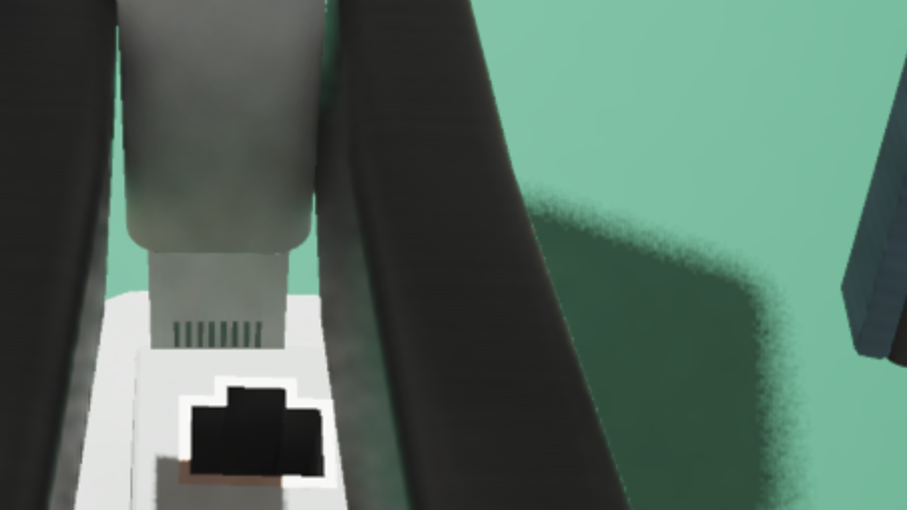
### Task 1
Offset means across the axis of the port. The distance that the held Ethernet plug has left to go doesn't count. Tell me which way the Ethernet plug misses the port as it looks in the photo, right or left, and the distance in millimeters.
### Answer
Left, 4.9 millimeters

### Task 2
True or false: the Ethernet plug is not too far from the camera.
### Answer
False

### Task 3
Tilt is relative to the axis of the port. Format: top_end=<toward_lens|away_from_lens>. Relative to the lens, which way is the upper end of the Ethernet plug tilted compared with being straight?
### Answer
top_end=away_from_lens

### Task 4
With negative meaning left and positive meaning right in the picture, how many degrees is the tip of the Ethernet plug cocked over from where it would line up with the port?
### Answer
3.5°
